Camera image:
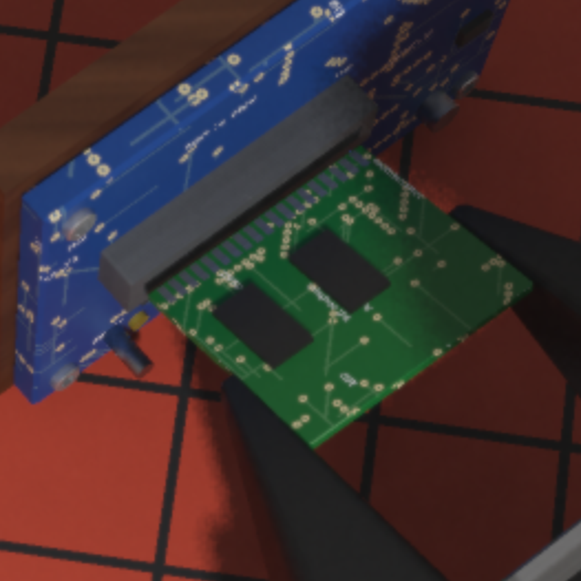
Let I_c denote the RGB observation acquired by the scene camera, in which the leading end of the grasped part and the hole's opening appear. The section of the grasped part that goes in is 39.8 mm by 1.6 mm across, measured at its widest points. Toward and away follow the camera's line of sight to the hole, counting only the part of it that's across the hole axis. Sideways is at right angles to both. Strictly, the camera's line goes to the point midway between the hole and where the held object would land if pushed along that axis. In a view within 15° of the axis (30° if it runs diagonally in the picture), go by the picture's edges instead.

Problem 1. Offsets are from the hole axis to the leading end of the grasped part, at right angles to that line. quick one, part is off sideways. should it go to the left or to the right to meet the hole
to the right
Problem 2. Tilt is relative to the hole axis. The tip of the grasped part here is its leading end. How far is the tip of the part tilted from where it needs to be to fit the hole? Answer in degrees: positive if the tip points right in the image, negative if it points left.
-6°
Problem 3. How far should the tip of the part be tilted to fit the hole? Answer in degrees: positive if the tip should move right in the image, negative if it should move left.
+6°
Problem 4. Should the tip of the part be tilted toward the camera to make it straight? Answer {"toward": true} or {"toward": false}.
{"toward": true}
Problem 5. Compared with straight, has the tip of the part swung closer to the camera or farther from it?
farther
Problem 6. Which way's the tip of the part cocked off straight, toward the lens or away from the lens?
Away
